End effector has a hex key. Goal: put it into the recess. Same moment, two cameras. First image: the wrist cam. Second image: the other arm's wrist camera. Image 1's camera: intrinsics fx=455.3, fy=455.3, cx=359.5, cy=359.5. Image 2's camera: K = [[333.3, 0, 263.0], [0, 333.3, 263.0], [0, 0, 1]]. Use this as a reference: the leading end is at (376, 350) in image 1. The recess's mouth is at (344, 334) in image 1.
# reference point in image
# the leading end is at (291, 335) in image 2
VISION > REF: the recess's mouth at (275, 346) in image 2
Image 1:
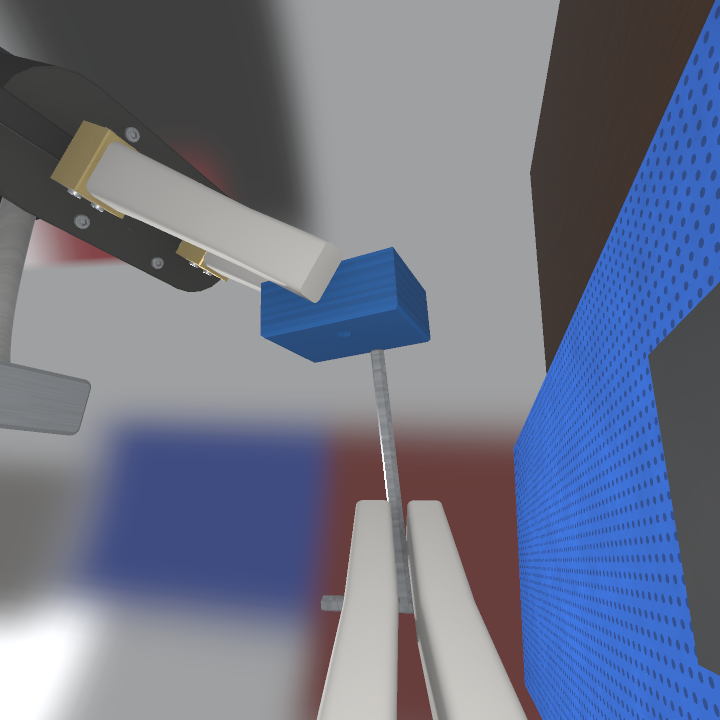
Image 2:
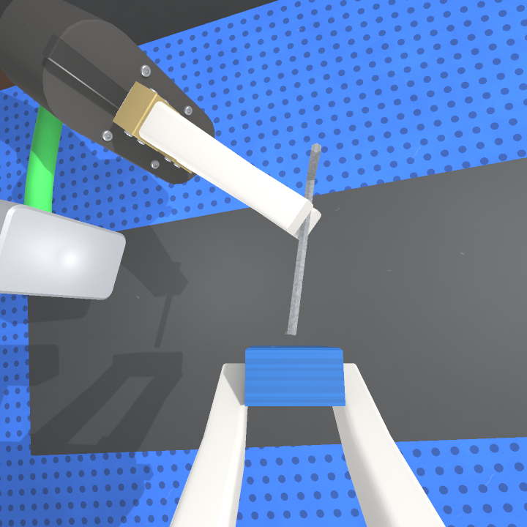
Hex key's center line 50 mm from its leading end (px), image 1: (399, 544)
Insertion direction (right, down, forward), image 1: [-0.05, -0.95, 0.30]
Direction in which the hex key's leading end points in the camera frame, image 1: [-0.11, -0.98, 0.17]
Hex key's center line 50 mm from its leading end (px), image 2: (306, 210)
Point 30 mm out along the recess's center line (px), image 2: (274, 263)
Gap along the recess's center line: 3.9 mm
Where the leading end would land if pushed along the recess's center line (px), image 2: (291, 345)
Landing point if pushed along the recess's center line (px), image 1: (376, 336)
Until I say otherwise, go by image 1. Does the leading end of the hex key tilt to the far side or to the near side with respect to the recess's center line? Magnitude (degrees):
Near side, 8°
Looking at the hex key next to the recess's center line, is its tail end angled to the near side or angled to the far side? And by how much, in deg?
Far side, 8°
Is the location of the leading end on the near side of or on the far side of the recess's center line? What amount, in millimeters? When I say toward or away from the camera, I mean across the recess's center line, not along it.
Far side, 3.3 mm
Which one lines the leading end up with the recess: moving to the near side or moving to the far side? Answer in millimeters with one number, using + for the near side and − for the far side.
3.3
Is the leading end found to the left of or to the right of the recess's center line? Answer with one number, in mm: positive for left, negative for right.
-8.4
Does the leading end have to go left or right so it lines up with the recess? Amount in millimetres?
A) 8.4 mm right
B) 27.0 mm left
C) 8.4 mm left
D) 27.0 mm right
C
